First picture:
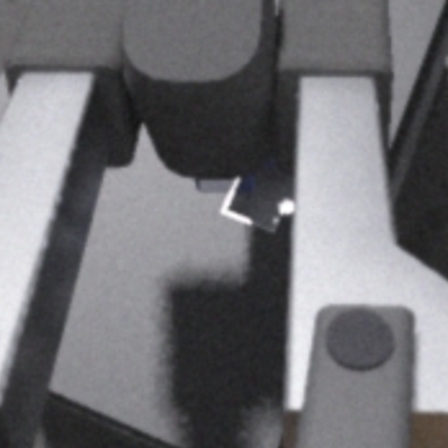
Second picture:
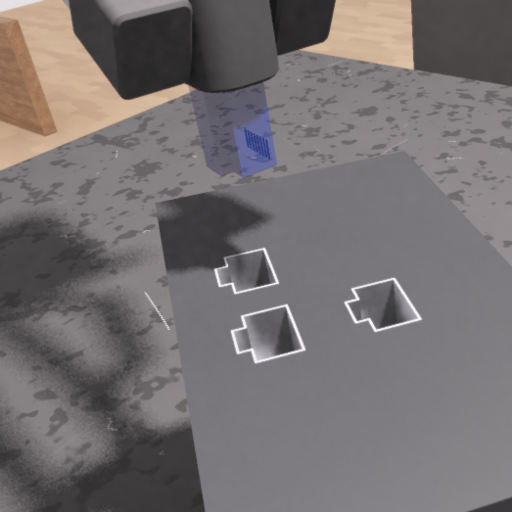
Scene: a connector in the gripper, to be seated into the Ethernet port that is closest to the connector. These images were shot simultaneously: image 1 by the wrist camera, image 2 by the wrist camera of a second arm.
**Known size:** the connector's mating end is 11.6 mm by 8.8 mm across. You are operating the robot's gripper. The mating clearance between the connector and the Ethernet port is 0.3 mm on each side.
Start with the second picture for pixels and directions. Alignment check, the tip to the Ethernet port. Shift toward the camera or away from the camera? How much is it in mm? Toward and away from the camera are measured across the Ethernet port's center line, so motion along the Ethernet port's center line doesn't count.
toward, 3.3 mm
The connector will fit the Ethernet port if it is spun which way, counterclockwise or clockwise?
clockwise
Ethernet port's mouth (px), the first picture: [265, 180]
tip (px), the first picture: [228, 148]
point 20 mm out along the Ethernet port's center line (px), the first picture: [258, 132]
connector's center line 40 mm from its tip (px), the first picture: [194, 3]
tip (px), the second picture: [242, 162]
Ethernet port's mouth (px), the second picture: [250, 270]
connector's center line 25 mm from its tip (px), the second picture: [212, 7]
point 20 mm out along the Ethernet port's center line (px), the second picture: [229, 169]
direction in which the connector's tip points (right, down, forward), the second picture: [0.07, 0.81, 0.59]
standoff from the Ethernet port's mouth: 19.4 mm
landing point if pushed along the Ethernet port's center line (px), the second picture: [261, 258]
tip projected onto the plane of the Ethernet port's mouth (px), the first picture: [239, 193]
